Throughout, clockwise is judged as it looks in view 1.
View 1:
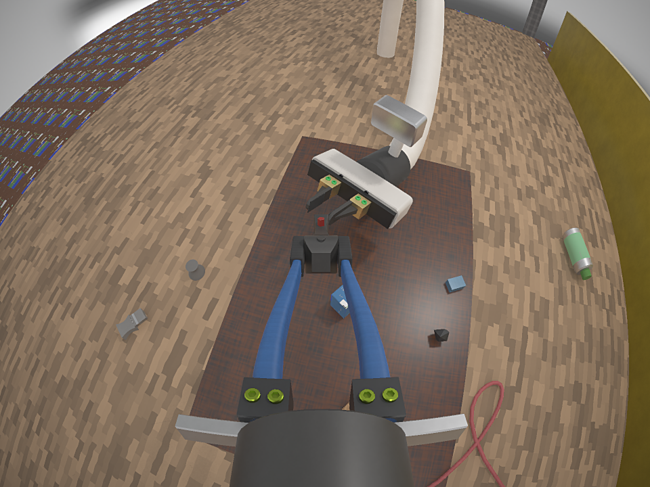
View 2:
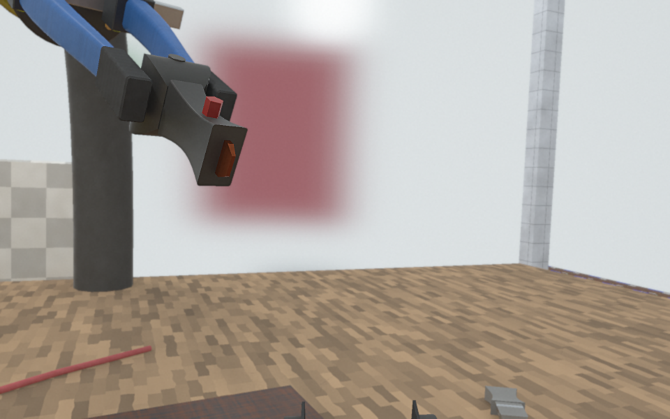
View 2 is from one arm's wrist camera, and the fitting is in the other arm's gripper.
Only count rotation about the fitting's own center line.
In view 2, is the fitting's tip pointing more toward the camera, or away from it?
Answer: toward
